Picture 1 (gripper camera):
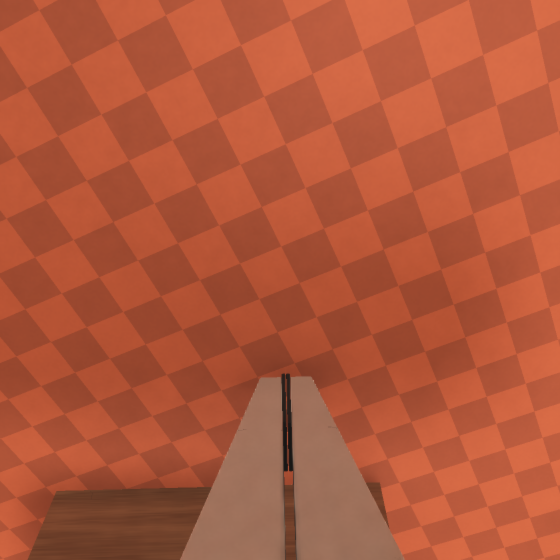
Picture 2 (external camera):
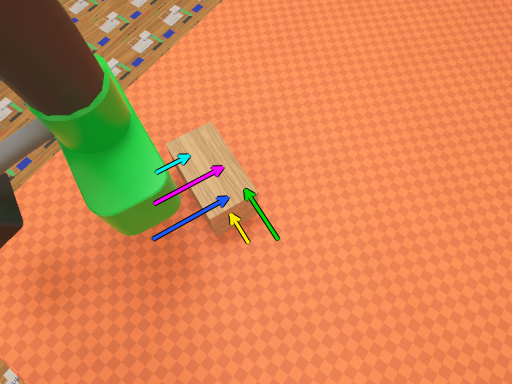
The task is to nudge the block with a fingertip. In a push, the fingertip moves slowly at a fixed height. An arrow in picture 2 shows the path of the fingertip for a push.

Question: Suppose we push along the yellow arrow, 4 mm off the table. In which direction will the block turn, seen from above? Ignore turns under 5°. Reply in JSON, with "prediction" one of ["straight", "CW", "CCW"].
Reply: {"prediction": "straight"}
